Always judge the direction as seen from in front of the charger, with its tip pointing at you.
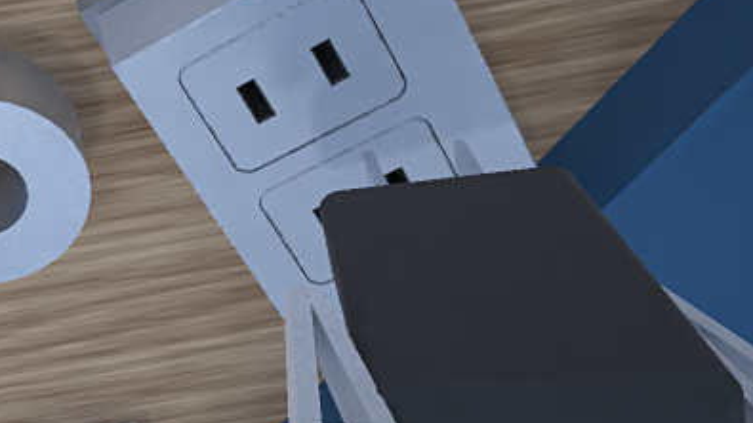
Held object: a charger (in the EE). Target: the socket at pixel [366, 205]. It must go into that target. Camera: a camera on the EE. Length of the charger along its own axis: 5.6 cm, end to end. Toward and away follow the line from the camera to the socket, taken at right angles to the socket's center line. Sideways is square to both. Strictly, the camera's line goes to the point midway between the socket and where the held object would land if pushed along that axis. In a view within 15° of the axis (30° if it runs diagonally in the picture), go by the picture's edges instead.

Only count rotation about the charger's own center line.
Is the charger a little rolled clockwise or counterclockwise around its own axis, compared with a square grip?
clockwise
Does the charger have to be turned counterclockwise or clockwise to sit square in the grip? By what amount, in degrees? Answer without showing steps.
16 degrees counterclockwise
